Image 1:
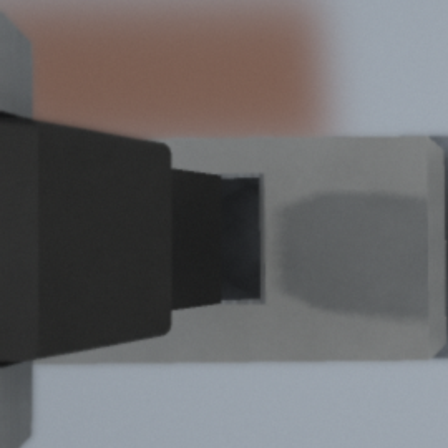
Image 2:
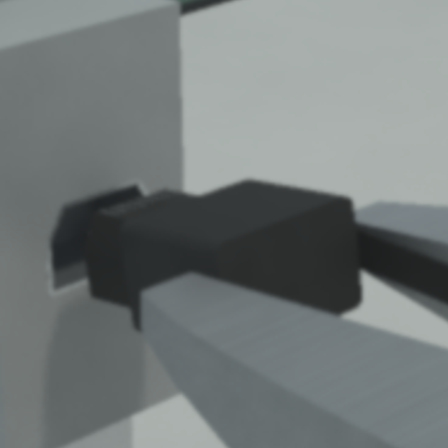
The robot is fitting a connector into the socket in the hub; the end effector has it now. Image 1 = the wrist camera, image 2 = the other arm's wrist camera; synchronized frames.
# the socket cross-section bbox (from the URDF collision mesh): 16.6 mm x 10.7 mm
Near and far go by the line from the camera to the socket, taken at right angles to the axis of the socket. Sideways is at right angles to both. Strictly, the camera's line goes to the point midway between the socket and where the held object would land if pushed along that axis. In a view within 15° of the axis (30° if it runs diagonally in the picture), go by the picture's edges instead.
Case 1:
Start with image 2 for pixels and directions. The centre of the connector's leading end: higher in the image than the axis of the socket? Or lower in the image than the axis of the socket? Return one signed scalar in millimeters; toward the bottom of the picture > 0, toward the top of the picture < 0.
-1.1
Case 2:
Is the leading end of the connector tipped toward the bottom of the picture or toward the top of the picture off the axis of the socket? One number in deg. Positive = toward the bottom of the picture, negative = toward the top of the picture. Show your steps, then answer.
Leading end at x=134, y=239
20 mm back along its center line: x=241, y=264
If it were straight, that would be at x=243, y=291
The difference has a component of 23.1 px toward the top of the picture
At about 8.65 px/mm, that's 23.1 / 8.65 = 2.7 mm
Its tail end leans asin(2.7 / 20) = 8° that way, so its leading end points toward the bottom of the picture
So: 8
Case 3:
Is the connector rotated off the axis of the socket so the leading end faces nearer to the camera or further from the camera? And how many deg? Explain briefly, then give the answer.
If it were straight, the connector would be seen about 44° from end-on
It's seen about 39° from end-on
Its tail end leans 44 - 39 = 5° nearer to the camera, so its leading end points further from the camera
So: Further, 5°
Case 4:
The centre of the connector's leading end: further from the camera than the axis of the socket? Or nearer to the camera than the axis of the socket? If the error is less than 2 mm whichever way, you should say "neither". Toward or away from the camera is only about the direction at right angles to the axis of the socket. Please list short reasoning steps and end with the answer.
Image 2: leading end at x=134, y=239, socket at x=102, y=234
Image 1: leading end at x=186, y=239, socket at x=221, y=239
Let g be the gap along the axis, d the offset away from image 2's camera, and s the offset downward in image 2
s ≈ -1.1 mm
In image 2 it looks 3.8 mm out along the axis: 0.68 g + 0.73 d = 3.8
In image 1 it looks 4.0 mm out along the axis: 0.41 g - 0.53 d - 0.74 s = 4.0
Solving: g = 6.6 mm, d = -0.9 mm
So: neither
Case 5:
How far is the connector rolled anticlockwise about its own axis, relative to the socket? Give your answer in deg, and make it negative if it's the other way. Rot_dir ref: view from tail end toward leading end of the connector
-1
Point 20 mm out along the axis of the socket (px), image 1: x=136, y=239
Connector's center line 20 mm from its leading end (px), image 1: x=53, y=239
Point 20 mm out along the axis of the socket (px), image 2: x=206, y=284
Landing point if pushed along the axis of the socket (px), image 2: x=102, y=223
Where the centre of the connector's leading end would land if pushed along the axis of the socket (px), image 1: x=210, y=239
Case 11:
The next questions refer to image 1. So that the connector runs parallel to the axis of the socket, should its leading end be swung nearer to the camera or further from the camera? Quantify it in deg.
Further, 9°
